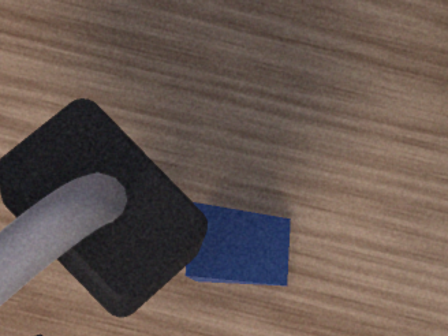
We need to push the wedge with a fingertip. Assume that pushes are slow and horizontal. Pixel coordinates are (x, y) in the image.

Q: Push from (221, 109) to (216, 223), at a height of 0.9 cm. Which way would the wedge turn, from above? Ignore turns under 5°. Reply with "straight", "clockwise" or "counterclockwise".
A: counterclockwise
